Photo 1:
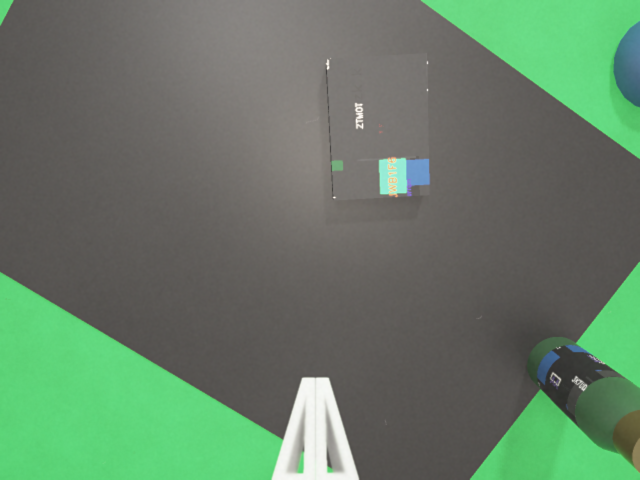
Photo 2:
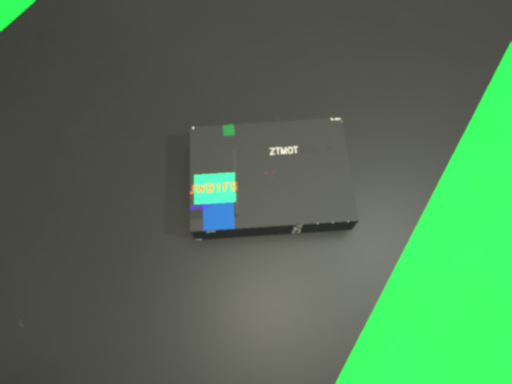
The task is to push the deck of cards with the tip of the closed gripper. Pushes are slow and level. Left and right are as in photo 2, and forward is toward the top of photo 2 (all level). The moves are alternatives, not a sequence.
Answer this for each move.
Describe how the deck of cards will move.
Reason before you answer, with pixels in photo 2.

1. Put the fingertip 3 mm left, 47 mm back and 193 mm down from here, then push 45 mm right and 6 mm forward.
Center of mass: (269, 177)
Path: (124, 195) to (210, 184)
Looking along the push, its line passes 1 mm left of the center of mass.
That leaves almost no lever to turn it.
Answer: It slides along with almost no turn.

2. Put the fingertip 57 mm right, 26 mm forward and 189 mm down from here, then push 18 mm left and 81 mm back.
Center of mass: (269, 177)
Path: (240, 75) to (203, 206)
Looking along the push, its line passes 29 mm right of the center of mass.
Pushing on the right turns it counterclockwise.
Answer: It slides, and turns counterclockwise by about 45° (seen from above).
